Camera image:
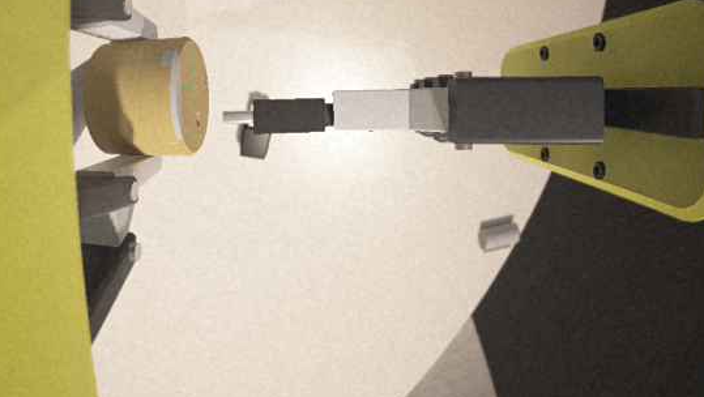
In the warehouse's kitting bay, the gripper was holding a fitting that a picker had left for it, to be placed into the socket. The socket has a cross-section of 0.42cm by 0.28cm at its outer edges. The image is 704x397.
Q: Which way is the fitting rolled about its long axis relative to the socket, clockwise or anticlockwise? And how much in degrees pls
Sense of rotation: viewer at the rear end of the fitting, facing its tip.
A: Unclear from this view: somewhere between 22 deg clockwise and 24 deg anticlockwise. A closer look or another angle would help.
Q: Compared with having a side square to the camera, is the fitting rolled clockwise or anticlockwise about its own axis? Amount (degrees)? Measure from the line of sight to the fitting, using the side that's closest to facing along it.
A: Hard to tell from this view: probably between 12 deg clockwise and 34 deg anticlockwise. A closer look or another angle would help.
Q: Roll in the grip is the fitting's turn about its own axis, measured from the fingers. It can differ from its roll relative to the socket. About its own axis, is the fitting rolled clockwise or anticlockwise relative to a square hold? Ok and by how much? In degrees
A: Unclear from this view: probably between 40 deg clockwise and 6 deg anticlockwise. I'd look again from closer, or from another side.
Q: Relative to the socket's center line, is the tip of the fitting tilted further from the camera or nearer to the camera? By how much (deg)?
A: nearer, 7 deg
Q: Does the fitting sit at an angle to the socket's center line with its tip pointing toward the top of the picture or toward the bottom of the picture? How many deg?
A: down, 1 deg
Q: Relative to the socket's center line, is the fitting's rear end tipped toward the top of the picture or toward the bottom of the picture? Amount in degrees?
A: up, 1 deg
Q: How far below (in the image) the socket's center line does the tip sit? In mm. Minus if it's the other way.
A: 0
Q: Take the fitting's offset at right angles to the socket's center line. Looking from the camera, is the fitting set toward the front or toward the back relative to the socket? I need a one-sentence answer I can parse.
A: It is set toward the back.
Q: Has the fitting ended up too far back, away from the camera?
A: Yes
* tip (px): [222, 117]
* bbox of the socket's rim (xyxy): [196, 111, 199, 126]
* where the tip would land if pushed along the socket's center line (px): [200, 117]
